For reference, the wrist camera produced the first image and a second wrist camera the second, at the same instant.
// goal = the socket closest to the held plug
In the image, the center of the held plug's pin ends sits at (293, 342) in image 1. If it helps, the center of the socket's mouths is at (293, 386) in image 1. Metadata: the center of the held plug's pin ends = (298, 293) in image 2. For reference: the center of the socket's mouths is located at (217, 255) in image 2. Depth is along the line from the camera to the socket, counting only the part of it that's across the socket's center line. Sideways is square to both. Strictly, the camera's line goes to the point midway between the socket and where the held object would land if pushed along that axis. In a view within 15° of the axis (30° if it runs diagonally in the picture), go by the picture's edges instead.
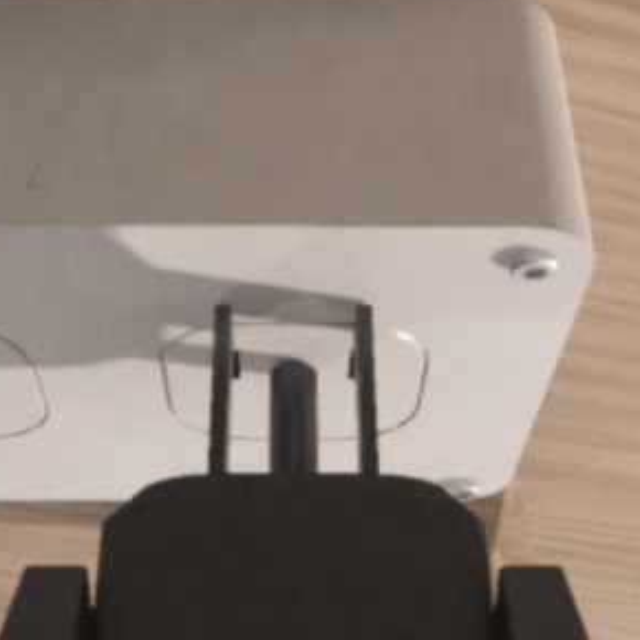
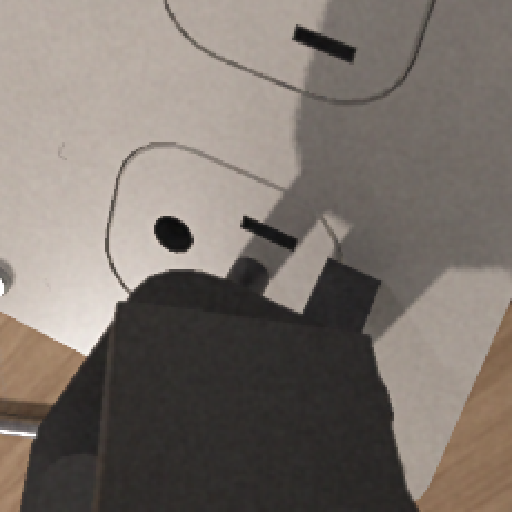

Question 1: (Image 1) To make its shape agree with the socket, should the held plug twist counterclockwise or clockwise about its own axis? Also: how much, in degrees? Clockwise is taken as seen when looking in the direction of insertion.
0 degrees
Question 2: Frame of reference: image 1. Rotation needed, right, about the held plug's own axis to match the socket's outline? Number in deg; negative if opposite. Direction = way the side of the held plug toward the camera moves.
0
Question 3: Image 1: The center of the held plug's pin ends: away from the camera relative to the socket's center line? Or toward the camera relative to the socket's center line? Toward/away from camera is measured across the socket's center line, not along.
Toward
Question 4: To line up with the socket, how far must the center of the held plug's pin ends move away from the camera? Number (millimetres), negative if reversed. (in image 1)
10.4
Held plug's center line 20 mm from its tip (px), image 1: (293, 564)
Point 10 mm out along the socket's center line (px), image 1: (293, 485)
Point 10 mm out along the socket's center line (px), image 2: (183, 310)
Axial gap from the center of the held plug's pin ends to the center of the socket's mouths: 0.1 mm
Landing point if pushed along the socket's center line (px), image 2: (298, 292)
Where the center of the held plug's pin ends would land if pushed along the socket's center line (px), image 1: (293, 341)
